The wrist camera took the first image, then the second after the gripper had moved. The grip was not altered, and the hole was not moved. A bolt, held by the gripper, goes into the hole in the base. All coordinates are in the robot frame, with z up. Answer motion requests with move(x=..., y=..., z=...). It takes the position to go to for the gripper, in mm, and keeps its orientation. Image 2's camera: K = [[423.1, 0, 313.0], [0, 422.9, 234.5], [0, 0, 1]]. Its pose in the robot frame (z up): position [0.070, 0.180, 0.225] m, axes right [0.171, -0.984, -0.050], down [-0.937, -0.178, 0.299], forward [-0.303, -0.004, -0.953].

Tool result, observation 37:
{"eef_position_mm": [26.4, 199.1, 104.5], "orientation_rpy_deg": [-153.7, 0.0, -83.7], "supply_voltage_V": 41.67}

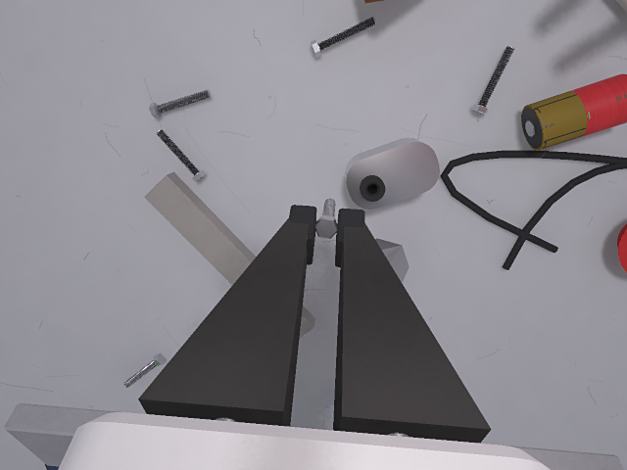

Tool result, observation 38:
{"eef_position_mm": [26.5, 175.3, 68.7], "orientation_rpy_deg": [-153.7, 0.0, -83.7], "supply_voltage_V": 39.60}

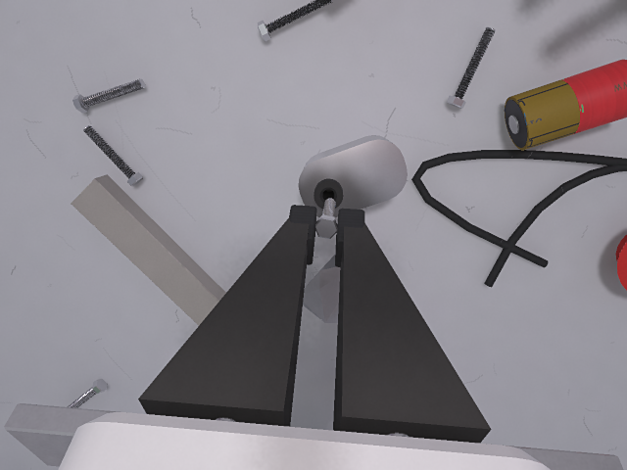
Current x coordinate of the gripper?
26.5 mm

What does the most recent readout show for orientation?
[-153.7, 0.0, -83.7]

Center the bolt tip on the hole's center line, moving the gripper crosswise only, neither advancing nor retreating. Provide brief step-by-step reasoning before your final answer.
Now at [26.5, 175.3, 68.7]
Move by [1.9, 1.2, 0.0]
x: 26.5 + 1.9 = 28.4
y: 175.3 + 1.2 = 176.5
z: 68.7 + 0.0 = 68.7
Final answer: move(x=28.4, y=176.5, z=68.7)
